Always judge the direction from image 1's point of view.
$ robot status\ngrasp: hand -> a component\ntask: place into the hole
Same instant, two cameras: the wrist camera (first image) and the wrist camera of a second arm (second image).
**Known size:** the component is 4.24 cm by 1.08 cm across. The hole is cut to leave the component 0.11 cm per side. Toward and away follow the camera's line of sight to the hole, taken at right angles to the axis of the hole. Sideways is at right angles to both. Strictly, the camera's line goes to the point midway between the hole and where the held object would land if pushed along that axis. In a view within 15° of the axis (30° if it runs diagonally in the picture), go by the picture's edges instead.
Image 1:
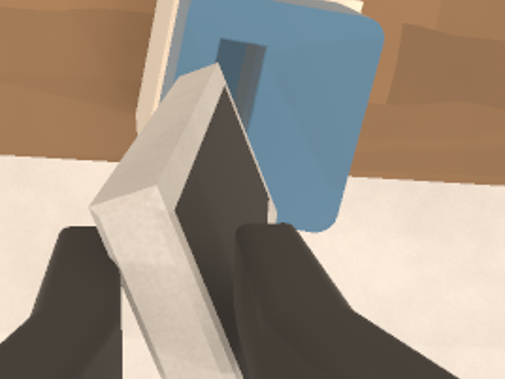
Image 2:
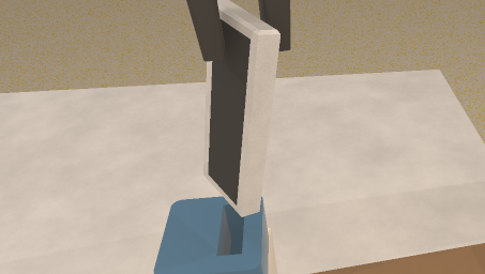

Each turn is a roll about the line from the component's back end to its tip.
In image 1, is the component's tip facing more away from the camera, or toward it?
Away
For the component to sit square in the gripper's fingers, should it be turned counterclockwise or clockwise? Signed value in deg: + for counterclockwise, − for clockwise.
-22
